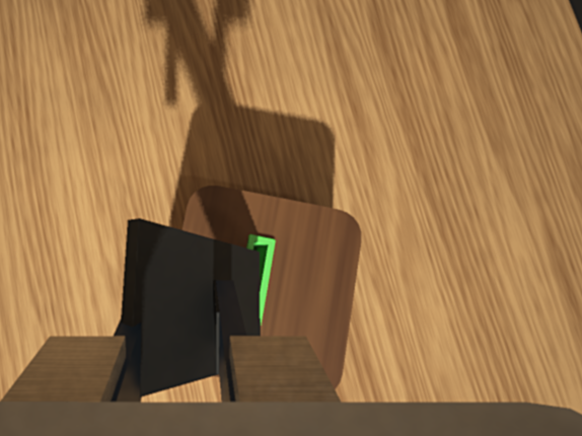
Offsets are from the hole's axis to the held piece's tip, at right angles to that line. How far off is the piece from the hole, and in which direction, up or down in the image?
3.6 mm down
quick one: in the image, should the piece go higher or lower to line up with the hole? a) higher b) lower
a
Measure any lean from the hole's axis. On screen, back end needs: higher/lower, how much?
Lower, 5°
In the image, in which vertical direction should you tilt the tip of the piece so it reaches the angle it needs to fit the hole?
Up
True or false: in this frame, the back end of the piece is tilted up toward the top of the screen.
True
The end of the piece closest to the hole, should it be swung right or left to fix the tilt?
It should be swung left.
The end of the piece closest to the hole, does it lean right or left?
It leans right.
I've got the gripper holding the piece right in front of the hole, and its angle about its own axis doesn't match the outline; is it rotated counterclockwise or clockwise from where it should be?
It's rotated 11° counterclockwise from where it should be.
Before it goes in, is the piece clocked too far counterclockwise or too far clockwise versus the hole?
counterclockwise
